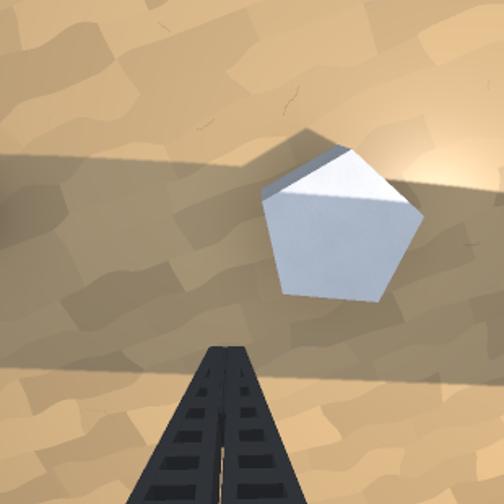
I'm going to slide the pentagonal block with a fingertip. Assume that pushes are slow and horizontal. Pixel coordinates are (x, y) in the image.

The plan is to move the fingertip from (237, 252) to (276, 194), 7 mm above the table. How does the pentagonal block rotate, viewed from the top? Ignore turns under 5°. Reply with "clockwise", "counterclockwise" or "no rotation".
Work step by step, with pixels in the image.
In the image, it goes mostly up.
The center of mass is at (333, 225). Projected to the push's height, it's at (330, 221).
The push's line passes left of the center of mass.
Pushing up, left of the center of mass, turns it clockwise.
Answer: clockwise
